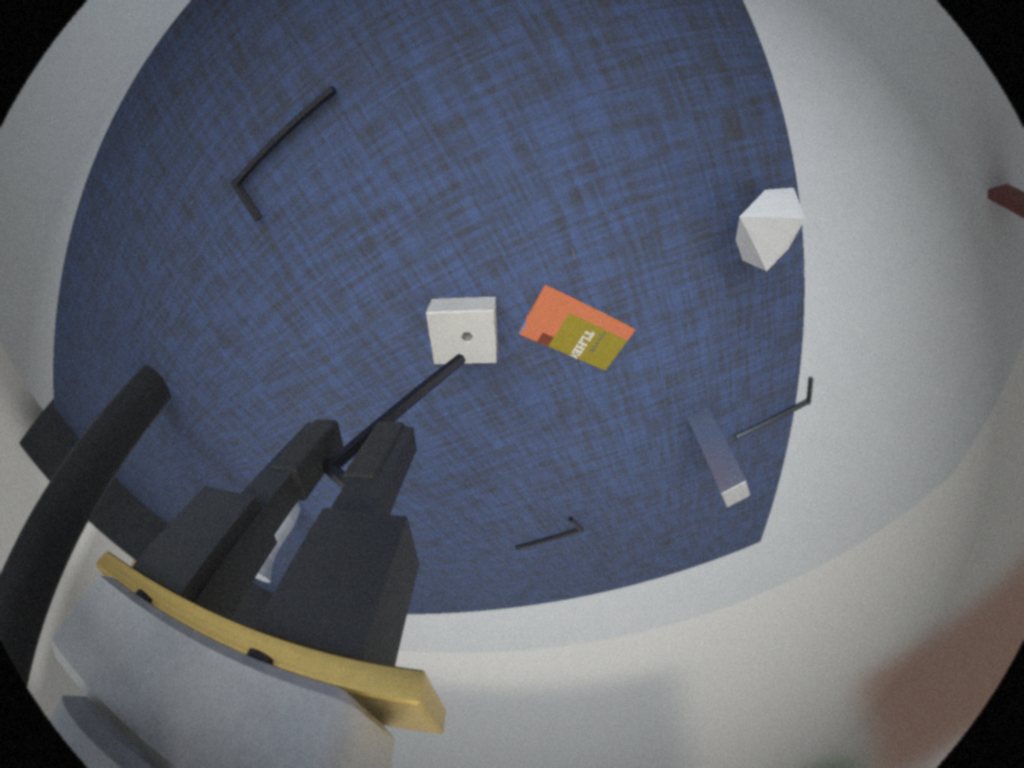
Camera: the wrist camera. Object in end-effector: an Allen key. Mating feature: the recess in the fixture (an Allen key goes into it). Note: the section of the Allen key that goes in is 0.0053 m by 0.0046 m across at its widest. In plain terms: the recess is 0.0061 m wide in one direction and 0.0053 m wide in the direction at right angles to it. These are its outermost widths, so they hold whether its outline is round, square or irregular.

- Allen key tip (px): (461,358)
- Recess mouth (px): (467,337)
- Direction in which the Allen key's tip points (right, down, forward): [0.54, -0.54, 0.64]
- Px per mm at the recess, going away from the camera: 1.7
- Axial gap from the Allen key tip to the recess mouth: 21.1 mm
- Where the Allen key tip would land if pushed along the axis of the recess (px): (466,333)

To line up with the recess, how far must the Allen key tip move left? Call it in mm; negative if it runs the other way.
-0.5

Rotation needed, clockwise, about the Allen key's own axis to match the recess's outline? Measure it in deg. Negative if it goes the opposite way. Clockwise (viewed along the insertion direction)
-1

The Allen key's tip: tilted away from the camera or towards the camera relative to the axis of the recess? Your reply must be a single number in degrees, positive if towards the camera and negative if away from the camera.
+11

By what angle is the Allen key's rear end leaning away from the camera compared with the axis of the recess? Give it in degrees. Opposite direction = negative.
+11

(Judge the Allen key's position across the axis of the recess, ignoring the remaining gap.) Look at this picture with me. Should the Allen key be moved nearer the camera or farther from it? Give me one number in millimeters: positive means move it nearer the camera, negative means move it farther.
-1.9 mm

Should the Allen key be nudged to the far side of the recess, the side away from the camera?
Yes

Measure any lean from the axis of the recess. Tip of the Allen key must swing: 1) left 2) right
1

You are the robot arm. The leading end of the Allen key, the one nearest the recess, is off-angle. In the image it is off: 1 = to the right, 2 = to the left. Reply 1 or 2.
1
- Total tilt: 33°
